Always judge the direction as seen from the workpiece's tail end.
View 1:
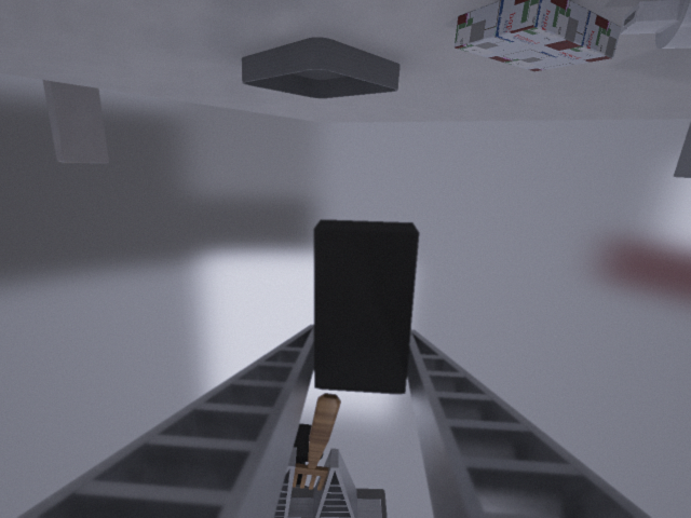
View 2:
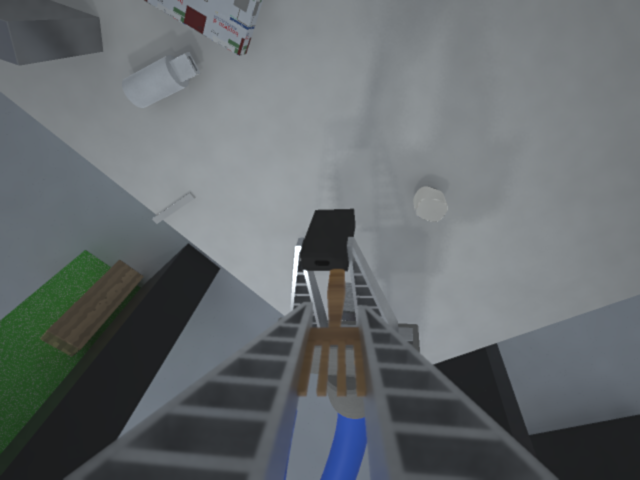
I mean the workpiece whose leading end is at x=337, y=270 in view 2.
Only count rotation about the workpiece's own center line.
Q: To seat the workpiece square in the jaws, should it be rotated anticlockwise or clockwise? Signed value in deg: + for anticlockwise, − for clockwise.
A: -5

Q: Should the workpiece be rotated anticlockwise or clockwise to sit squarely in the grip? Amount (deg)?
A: Clockwise, 5°
